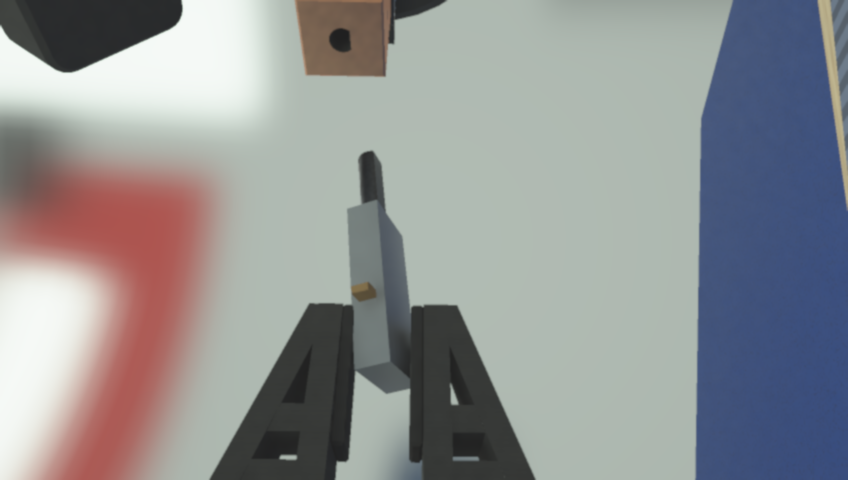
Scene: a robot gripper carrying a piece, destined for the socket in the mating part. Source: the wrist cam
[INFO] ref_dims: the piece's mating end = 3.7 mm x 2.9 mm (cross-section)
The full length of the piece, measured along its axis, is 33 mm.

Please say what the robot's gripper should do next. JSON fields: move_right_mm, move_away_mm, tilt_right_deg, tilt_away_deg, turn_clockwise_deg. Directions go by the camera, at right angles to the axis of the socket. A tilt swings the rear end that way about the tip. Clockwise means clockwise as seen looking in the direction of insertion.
{"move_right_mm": -6.8, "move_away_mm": -2.3, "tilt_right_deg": -8, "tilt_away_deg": -7, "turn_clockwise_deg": 20}
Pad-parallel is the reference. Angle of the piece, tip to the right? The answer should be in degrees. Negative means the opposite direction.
-6.4
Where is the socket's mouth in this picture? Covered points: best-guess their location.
(342, 40)
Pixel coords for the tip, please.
(370, 158)
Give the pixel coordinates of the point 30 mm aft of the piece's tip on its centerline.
(386, 353)
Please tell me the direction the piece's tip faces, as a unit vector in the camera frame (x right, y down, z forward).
[-0.11, -0.83, 0.55]
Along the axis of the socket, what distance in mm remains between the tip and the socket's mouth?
26.7 mm
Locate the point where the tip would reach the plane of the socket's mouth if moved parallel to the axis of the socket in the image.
(379, 59)
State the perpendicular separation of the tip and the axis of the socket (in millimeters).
7.2 mm
